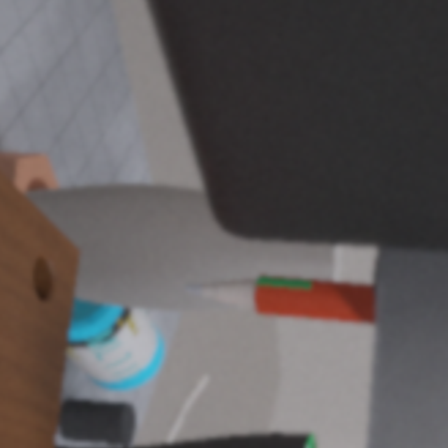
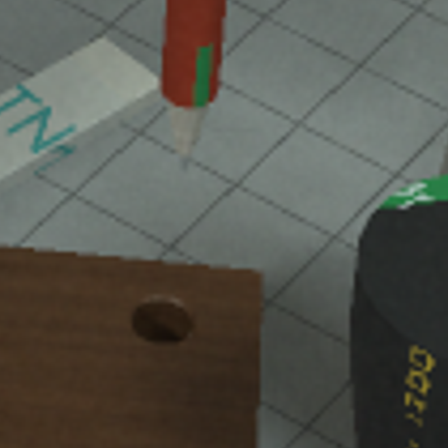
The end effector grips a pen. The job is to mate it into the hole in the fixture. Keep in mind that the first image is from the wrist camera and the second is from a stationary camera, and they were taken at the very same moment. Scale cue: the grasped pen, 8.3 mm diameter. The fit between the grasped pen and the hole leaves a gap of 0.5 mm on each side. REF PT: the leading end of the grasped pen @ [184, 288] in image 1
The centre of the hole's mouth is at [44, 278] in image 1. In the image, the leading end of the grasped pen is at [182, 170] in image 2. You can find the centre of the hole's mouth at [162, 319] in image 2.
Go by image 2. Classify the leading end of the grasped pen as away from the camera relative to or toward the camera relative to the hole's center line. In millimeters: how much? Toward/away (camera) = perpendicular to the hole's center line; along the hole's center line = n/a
0.0 mm
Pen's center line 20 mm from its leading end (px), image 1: [275, 296]
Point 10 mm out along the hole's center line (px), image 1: [89, 281]
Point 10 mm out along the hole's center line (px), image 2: [168, 272]
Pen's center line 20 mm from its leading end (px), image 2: [190, 69]
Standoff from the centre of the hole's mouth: 30.8 mm
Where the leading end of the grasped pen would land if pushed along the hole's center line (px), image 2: [161, 319]
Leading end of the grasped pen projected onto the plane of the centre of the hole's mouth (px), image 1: [44, 278]
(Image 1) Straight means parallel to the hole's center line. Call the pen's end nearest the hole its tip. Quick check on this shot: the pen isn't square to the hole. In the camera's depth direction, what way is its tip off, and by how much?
Away from the camera, 3°
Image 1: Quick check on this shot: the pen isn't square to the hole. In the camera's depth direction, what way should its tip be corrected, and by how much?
Toward the camera, 3°
